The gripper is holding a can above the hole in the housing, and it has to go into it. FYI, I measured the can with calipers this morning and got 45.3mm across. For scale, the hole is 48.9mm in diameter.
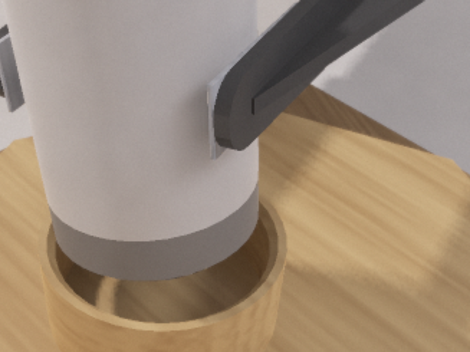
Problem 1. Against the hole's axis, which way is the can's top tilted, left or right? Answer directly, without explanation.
left

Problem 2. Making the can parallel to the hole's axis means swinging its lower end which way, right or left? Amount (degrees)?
5° left

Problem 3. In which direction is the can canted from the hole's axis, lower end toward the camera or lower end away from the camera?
toward

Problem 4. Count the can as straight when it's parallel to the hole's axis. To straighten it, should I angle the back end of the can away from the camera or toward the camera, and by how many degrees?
Toward the camera, 5 degrees

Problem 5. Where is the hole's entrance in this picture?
(161, 237)

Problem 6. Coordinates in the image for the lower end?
(156, 221)

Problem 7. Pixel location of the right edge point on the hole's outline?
(270, 236)

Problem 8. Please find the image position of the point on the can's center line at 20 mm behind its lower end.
(147, 142)

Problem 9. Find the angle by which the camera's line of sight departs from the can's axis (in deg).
54

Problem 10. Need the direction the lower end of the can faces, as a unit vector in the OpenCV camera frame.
[0.11, 0.71, 0.70]

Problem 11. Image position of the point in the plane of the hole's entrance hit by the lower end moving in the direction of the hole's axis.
(156, 235)

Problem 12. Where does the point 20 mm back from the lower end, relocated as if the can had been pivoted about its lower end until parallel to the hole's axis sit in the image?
(155, 147)
